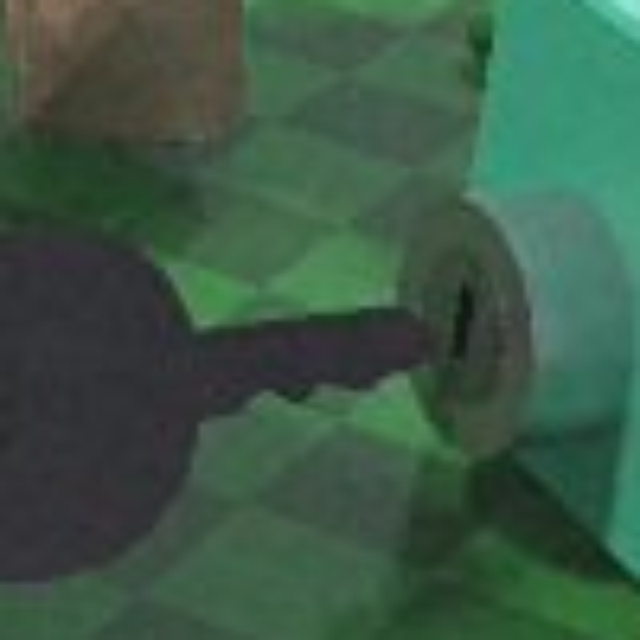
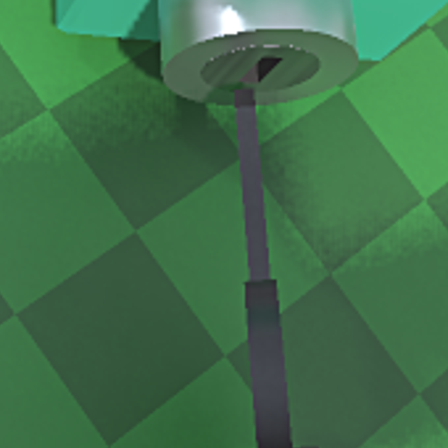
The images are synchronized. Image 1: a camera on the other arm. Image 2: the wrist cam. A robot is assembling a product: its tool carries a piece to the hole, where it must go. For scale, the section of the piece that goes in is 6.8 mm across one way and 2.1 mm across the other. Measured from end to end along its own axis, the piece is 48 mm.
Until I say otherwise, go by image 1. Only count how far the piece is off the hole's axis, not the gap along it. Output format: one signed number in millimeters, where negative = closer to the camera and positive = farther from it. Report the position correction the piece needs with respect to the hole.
-2.1

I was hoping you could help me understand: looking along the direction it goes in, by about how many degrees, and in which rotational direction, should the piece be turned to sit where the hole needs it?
24° clockwise
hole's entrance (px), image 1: (463,326)
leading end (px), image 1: (431,342)
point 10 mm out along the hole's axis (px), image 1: (353,341)
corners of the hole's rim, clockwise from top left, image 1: (462,280), (477,293), (463,372), (449,357)
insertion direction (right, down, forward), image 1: [0.85, -0.05, 0.53]
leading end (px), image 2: (244,92)
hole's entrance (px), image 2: (260,69)
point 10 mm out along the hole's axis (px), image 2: (268,158)
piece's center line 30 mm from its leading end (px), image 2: (268,373)
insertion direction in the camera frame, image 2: [-0.06, -0.92, 0.38]
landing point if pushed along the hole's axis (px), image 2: (242,75)
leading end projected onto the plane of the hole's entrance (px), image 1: (451,340)
